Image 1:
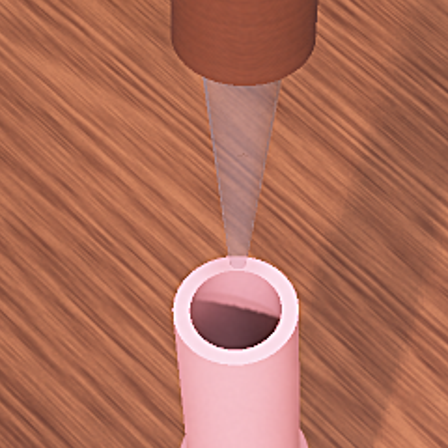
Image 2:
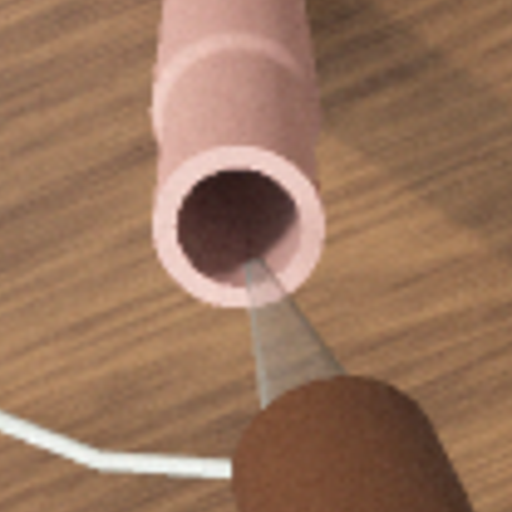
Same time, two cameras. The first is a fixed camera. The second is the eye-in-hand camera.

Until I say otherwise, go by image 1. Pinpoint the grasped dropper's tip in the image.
(237, 263)

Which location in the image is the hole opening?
(235, 309)

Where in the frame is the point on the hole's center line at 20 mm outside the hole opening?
(231, 234)

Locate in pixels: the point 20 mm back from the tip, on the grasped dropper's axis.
(240, 163)

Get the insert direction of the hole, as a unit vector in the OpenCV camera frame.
[0.02, 0.47, 0.88]

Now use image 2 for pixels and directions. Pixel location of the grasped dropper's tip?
(255, 267)

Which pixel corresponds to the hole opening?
(239, 228)

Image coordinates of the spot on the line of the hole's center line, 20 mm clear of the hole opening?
(240, 290)

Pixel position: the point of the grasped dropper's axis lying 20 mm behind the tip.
(290, 353)

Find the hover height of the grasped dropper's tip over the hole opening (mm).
10

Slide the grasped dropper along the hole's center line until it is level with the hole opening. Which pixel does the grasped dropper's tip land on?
(254, 238)

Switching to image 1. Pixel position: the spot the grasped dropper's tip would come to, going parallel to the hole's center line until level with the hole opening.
(239, 298)

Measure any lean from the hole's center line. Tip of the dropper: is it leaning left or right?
Left.

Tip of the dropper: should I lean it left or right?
Right.

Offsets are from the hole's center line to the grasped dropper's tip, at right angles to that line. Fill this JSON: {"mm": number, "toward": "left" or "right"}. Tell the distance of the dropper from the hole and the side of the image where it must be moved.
{"mm": 1, "toward": "left"}

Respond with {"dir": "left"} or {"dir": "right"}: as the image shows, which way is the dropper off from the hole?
{"dir": "right"}

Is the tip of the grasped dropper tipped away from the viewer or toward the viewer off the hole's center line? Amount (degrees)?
9.5° toward

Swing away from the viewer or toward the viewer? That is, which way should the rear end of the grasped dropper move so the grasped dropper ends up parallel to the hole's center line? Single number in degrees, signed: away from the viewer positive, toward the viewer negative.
-9.5

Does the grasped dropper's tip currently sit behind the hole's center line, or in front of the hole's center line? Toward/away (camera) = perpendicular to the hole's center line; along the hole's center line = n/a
Behind

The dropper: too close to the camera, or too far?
Too far
